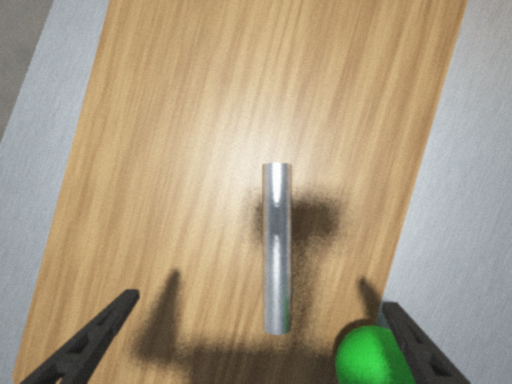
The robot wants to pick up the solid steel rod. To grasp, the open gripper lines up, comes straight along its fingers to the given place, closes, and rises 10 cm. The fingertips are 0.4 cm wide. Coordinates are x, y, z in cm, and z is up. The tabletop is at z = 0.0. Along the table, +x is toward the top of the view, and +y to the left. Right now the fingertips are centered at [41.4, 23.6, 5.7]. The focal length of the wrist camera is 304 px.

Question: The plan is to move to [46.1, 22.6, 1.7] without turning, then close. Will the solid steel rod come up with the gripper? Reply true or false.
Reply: false
